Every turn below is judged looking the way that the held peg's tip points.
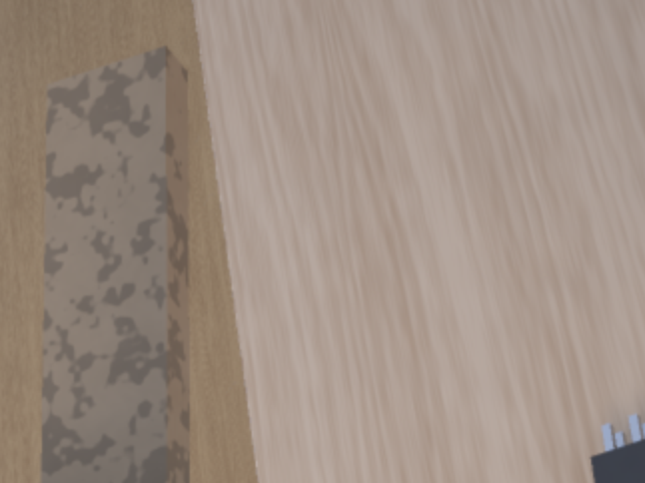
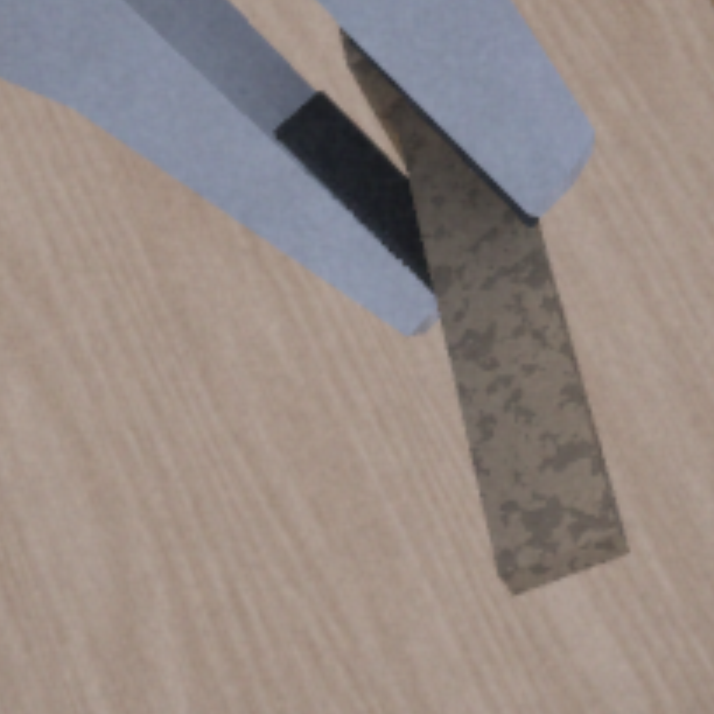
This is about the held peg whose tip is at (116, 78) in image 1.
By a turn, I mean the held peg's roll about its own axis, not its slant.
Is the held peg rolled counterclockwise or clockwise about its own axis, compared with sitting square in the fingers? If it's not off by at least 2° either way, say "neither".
Counterclockwise
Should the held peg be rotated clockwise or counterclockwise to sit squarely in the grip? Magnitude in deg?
28° clockwise
